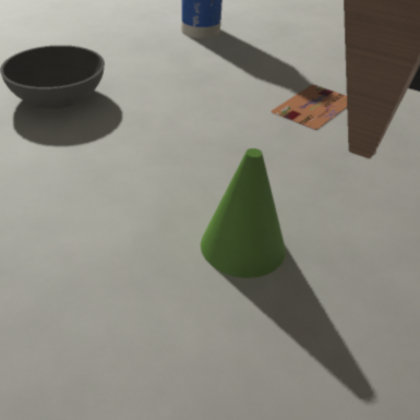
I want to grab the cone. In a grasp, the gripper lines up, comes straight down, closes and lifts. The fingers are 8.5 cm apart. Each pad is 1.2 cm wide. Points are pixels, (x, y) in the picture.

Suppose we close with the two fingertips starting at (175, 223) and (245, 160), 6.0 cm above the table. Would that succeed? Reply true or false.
false
